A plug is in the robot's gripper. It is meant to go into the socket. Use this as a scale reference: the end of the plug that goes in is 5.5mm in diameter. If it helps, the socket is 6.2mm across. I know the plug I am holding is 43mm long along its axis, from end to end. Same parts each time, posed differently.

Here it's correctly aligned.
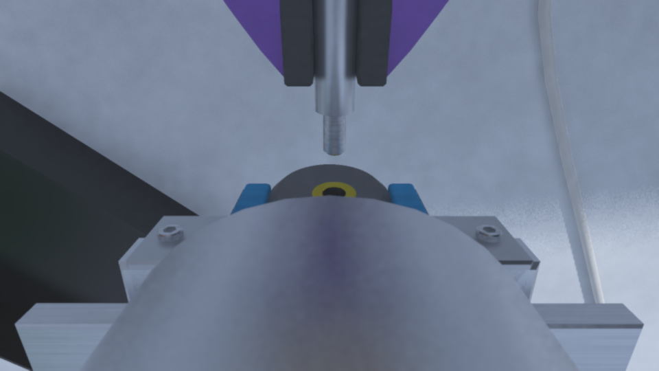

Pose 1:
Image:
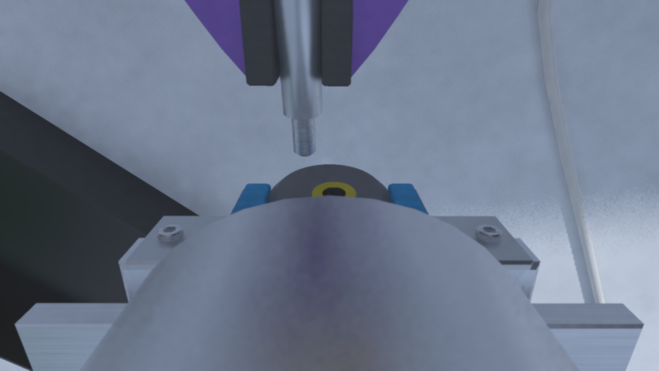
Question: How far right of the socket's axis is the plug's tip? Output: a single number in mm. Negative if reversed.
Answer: -7.2

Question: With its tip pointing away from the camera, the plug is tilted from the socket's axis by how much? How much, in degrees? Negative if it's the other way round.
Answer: 4

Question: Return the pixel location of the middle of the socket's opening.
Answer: (334, 193)

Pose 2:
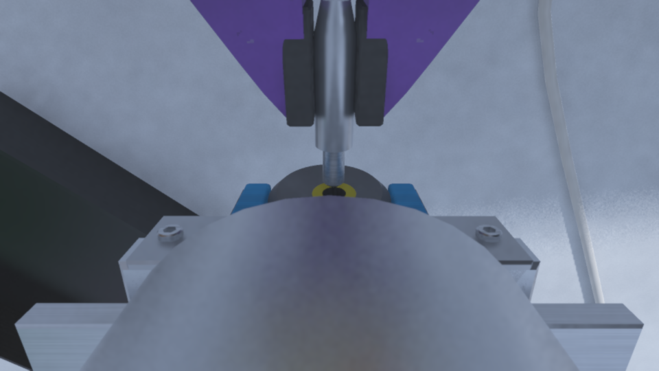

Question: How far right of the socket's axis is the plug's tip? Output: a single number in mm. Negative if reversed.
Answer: -0.2

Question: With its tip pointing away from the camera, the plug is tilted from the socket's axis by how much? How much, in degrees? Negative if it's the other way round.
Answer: 0

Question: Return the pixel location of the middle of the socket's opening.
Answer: (334, 193)

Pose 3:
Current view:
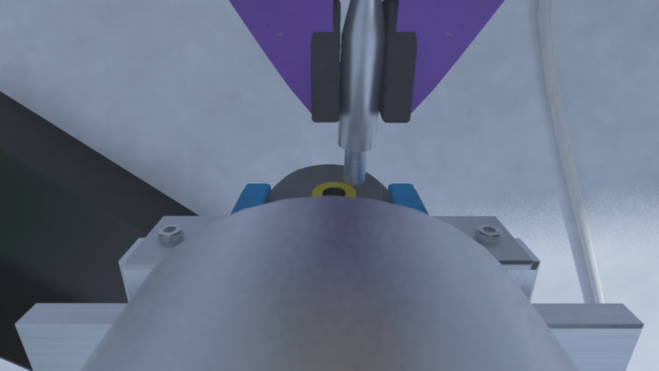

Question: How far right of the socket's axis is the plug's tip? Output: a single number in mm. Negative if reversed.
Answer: 5.0

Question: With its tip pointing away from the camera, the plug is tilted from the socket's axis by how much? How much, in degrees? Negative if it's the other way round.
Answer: 1

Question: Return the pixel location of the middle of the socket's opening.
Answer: (334, 193)

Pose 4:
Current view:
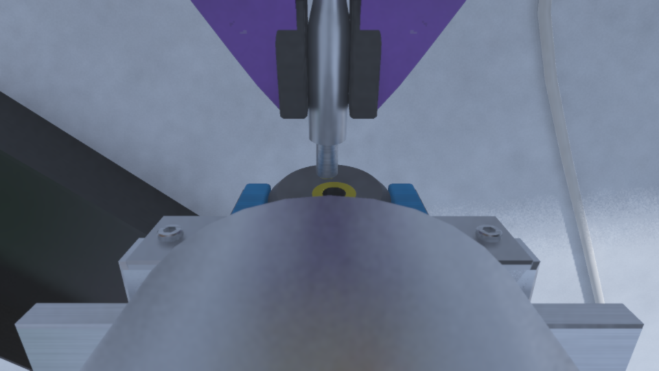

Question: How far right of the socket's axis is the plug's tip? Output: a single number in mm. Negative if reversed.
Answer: -1.9

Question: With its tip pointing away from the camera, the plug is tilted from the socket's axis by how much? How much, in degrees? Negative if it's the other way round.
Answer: 2

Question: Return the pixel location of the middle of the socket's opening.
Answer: (334, 193)

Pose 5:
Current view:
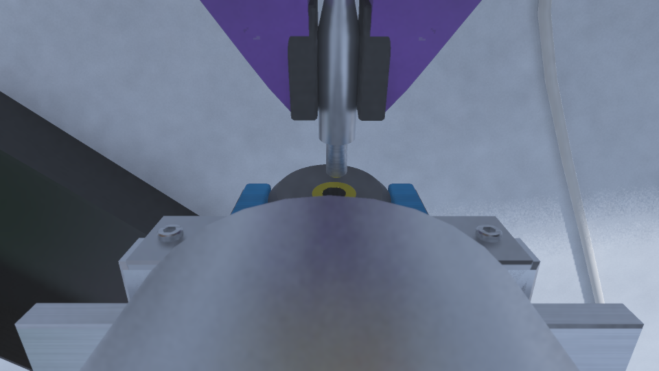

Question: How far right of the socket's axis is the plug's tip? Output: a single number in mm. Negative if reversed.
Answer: 0.5

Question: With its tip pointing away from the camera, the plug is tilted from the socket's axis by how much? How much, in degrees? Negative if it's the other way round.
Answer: 3

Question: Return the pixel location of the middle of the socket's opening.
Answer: (334, 193)

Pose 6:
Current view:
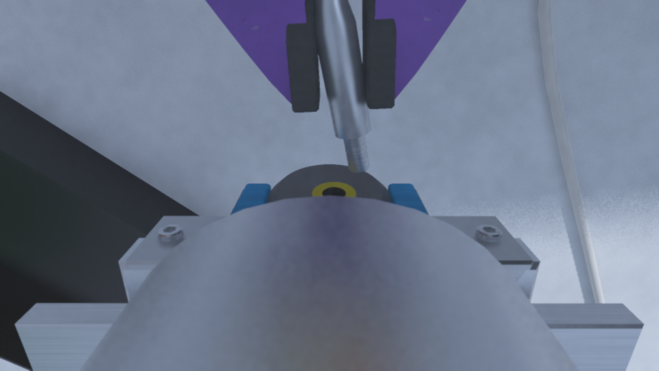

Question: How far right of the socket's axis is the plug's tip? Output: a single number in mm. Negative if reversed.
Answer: 6.5

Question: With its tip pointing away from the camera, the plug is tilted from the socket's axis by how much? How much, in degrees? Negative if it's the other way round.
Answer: 1

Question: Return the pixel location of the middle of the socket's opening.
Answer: (334, 193)

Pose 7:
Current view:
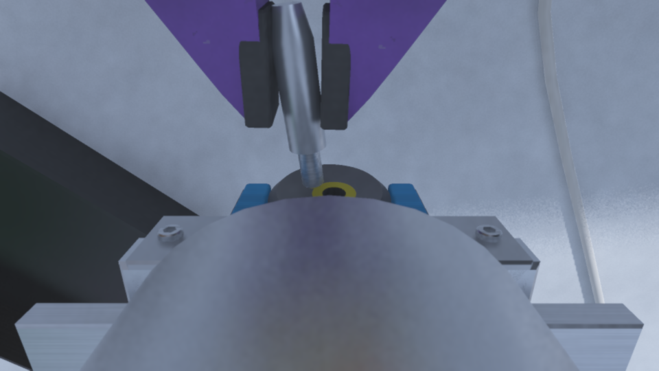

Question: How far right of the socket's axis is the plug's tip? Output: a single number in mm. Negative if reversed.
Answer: -5.3

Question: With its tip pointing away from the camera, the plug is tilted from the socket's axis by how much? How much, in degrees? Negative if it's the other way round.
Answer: -1

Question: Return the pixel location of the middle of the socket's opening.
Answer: (334, 193)
